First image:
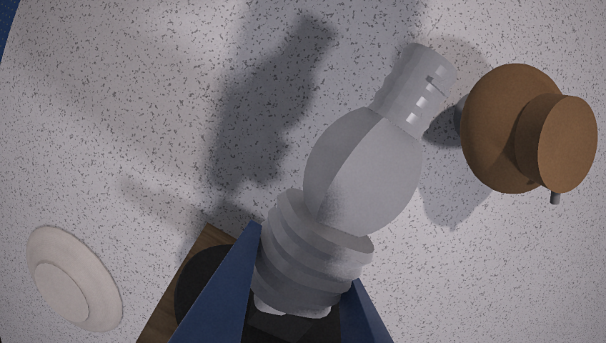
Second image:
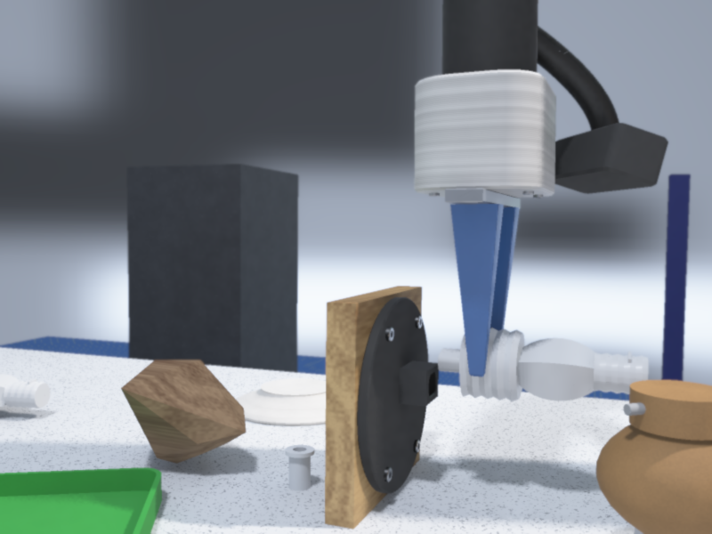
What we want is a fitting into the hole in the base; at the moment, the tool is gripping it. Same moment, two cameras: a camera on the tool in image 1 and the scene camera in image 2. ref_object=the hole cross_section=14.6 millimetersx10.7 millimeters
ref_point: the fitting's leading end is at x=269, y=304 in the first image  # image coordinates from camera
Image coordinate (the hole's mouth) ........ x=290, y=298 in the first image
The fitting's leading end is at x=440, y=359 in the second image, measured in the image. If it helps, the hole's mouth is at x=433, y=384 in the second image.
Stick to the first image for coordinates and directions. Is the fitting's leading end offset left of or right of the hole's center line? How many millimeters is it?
4.7 mm left
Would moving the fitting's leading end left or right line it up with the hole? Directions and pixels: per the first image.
Right
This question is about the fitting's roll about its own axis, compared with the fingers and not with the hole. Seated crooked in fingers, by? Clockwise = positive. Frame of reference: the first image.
-18°
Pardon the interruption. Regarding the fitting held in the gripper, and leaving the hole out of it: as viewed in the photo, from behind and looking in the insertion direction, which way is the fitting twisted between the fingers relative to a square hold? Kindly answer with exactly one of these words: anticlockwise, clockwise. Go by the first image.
anticlockwise
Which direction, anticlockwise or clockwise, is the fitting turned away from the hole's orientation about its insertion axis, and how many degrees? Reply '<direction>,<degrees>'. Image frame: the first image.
anticlockwise,18
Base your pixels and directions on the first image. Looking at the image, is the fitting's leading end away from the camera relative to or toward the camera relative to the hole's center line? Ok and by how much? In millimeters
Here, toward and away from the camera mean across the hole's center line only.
13.6 mm toward
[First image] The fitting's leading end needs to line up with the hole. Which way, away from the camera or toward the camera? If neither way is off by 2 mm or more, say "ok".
Away
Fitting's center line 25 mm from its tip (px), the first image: x=305, y=255
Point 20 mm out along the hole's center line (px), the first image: x=318, y=263
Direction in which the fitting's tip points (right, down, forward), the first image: [-0.51, 0.83, 0.22]
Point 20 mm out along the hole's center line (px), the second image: x=472, y=388
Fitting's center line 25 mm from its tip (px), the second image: x=490, y=363
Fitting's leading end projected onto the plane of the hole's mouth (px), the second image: x=438, y=359
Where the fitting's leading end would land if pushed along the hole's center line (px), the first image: x=267, y=307
